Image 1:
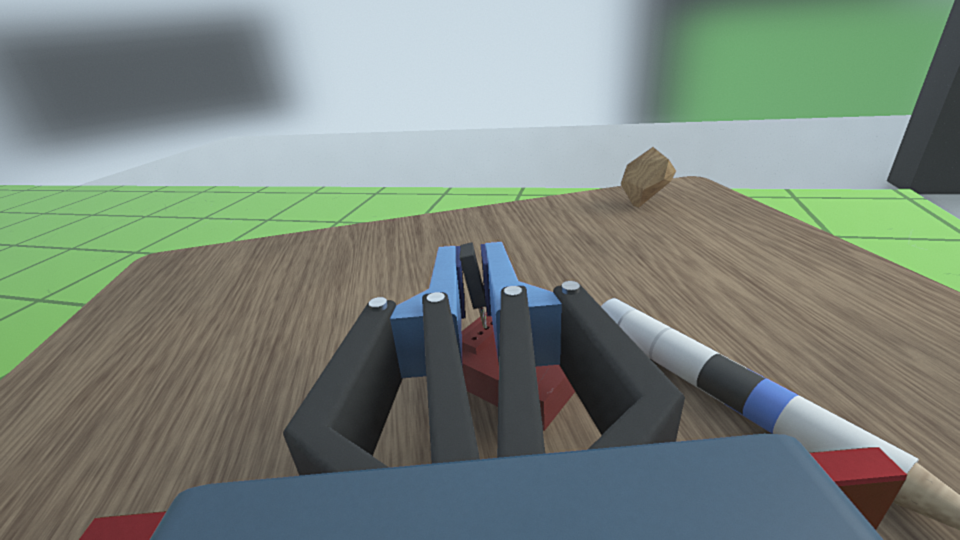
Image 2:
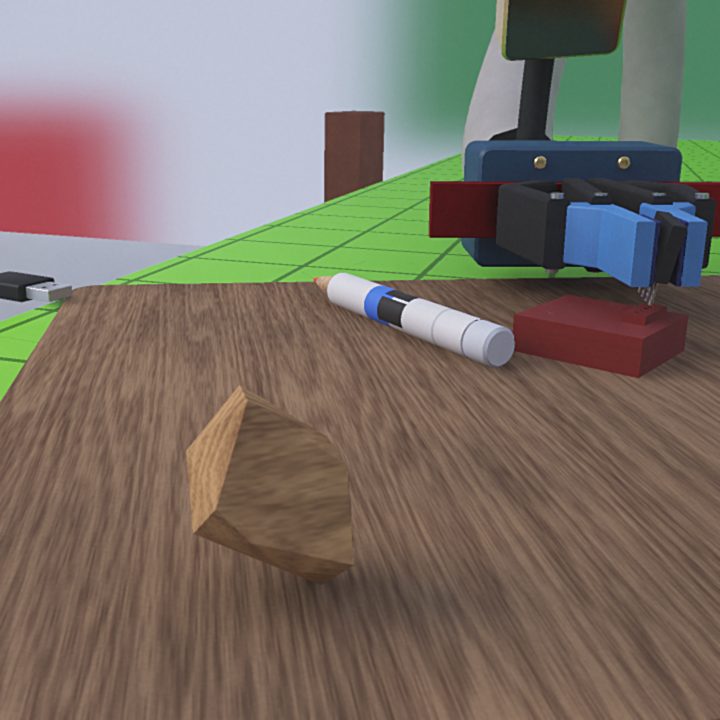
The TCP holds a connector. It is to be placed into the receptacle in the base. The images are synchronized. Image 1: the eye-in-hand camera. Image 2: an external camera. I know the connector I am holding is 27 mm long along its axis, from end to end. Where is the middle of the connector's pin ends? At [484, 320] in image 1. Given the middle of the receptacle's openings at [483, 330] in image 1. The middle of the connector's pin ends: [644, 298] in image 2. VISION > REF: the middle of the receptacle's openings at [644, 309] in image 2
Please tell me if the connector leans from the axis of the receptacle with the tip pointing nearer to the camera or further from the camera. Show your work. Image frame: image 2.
If it were straight, the connector would be seen about 78° from end-on
It's seen about 72° from end-on
Its rear end leans 78 - 72 = 6° nearer to the camera, so its tip points further from the camera
=> Further
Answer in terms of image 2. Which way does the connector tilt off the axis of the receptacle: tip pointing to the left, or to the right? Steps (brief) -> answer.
Tip at [644, 298]
20 mm back along its center line: [664, 239]
If it were straight, that would be at [652, 235]
The difference has a component of 13.1 px to the right
At about 3.4 px/mm, that's 13.1 / 3.4 = 3.9 mm
Its rear end leans asin(3.9 / 20) = 11° that way, so its tip points to the left
=> Left
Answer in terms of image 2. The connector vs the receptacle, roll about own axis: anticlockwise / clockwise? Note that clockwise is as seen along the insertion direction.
Anticlockwise
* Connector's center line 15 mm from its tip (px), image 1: [474, 281]
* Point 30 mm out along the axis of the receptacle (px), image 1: [476, 254]
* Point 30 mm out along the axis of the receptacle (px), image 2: [656, 215]
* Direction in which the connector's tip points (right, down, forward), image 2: [-0.17, 0.89, 0.43]
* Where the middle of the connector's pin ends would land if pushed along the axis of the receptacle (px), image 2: [643, 309]
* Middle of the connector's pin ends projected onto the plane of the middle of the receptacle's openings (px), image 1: [485, 329]
